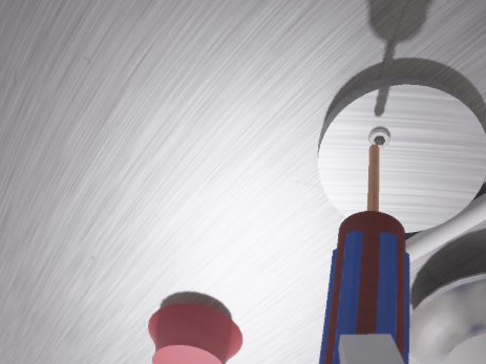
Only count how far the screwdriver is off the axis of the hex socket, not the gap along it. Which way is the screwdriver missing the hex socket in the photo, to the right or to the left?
It's missing it to the left.

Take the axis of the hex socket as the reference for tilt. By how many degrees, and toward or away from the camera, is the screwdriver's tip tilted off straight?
7 degrees, toward the camera.

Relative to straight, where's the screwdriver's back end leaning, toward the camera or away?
It's leaning away from the camera.

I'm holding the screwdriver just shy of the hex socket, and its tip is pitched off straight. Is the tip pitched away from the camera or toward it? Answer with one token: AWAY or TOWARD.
TOWARD

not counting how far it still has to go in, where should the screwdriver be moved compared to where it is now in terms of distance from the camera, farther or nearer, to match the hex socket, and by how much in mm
farther, 2.3 mm

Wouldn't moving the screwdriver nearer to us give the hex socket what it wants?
No

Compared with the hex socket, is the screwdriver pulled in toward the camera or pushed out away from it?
Pulled in

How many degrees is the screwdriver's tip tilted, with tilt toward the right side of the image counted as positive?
8°

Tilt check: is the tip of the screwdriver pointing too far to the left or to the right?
right

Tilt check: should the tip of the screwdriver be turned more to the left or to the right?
left
